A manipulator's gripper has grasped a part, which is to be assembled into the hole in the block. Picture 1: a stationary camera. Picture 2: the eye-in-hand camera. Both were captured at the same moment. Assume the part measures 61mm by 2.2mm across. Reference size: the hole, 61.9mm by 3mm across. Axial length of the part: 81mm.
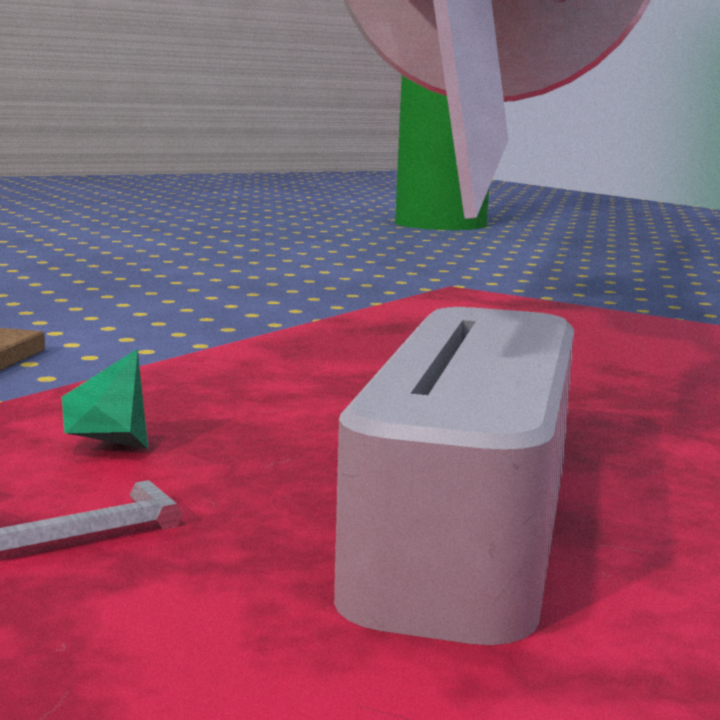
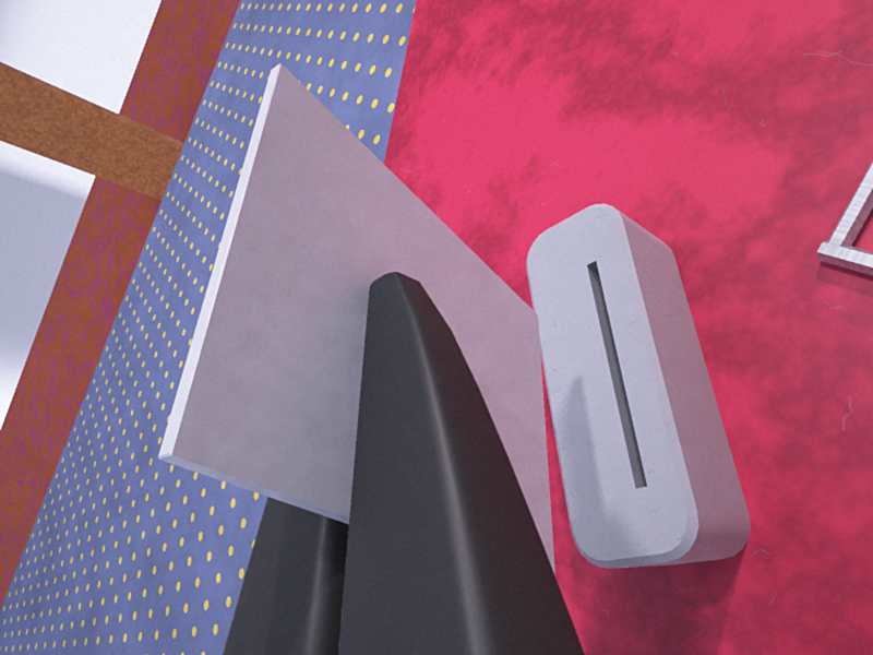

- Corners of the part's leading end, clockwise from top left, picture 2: (530, 319), (538, 317), (556, 588), (546, 589)
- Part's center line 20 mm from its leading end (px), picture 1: (476, 76)
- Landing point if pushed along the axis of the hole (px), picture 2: (619, 451)
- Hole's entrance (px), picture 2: (614, 366)
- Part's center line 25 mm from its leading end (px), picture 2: (478, 392)

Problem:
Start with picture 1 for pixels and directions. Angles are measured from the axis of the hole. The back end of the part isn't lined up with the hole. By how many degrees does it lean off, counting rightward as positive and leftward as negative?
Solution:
-10.8°

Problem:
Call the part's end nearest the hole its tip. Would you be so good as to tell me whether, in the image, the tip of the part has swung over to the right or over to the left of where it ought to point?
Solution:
It has swung 10.8° over to the right.
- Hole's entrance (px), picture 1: (447, 352)
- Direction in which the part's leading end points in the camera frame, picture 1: [0.18, 0.91, 0.38]
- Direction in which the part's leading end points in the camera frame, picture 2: [0.59, 0.45, 0.67]
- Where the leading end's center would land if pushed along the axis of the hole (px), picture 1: (480, 330)

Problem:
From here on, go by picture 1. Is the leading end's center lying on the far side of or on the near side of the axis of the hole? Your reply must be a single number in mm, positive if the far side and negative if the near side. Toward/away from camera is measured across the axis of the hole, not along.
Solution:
20.9

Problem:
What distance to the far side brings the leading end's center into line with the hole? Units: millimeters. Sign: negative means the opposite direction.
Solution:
-20.9
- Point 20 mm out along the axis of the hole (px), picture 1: (453, 249)
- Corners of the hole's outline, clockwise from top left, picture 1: (462, 320), (476, 321), (428, 395), (410, 393)
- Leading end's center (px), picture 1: (489, 175)

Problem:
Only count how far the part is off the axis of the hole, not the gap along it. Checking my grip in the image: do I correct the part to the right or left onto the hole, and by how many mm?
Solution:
Left, 6.3 mm

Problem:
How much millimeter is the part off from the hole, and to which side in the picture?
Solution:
6.3 mm to the right
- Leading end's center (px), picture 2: (541, 436)
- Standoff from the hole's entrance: 32.5 mm

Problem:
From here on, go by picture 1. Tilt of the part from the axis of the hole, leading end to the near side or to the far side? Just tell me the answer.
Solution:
Far side

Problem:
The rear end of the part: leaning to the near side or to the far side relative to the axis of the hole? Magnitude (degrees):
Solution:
9.5° to the near side
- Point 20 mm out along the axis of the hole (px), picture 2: (571, 350)
